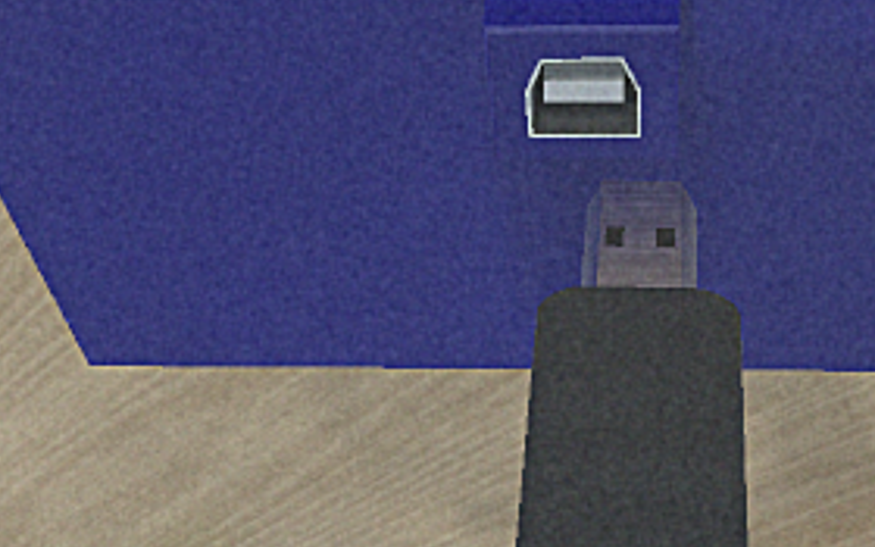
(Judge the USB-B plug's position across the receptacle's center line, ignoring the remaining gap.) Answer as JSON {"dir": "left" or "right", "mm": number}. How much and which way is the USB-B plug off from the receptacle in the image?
{"dir": "right", "mm": 5}
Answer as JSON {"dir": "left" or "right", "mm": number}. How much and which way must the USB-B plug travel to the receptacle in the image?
{"dir": "left", "mm": 5}
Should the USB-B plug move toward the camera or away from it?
away
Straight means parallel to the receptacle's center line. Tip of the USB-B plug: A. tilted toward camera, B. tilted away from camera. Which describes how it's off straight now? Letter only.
B
